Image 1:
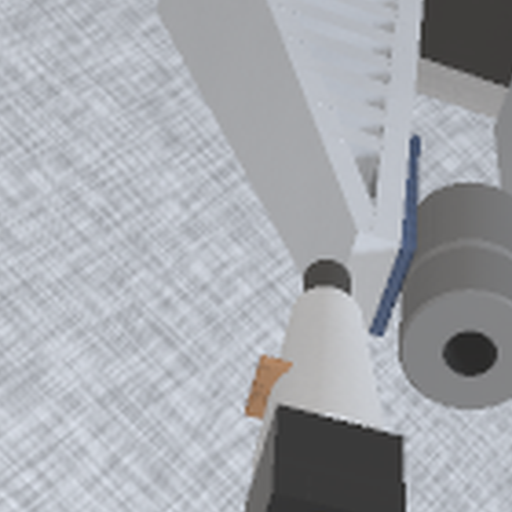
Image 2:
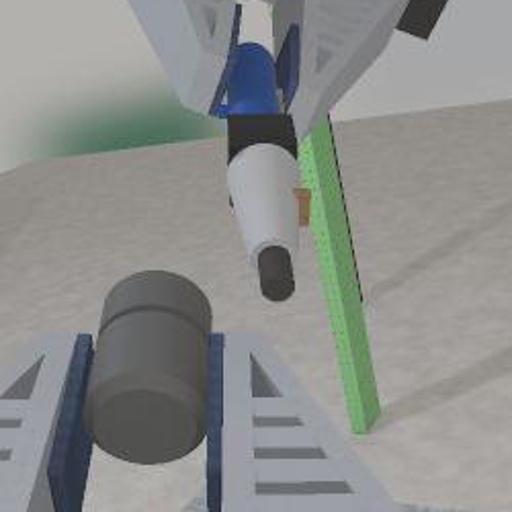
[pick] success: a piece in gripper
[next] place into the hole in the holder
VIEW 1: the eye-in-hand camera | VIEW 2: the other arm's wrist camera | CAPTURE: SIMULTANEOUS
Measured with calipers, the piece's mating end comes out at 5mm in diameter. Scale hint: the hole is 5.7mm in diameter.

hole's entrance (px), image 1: (470, 354)
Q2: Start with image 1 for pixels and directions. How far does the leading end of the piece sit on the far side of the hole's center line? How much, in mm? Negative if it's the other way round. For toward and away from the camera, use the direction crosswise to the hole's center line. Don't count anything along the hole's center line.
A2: -8.6
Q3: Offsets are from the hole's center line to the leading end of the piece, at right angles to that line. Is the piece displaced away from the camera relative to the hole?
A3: No
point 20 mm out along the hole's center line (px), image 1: (470, 471)
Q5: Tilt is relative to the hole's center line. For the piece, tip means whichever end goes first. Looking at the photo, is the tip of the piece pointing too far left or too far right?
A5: It's pointing too far left.
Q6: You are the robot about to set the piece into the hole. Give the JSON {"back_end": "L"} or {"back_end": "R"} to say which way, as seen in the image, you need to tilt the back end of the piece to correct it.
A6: {"back_end": "L"}
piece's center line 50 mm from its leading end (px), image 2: (257, 130)
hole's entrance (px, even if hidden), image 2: (158, 314)
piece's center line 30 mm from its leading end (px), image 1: (323, 453)
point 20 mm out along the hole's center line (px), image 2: (166, 243)
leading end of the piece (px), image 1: (327, 277)
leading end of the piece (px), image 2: (278, 289)
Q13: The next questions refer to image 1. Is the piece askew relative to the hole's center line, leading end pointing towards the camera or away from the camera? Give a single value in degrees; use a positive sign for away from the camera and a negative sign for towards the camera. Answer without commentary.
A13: +2
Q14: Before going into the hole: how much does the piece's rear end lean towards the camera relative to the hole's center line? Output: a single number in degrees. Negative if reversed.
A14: +2
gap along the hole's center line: 0.3 mm
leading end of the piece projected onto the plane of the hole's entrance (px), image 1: (327, 276)
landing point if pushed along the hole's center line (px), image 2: (278, 290)
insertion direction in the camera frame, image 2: [0.02, 0.62, -0.79]
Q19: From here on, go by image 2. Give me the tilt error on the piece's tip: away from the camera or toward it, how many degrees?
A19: Away from the camera, 2°
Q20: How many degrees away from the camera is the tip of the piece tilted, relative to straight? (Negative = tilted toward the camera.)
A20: 2°
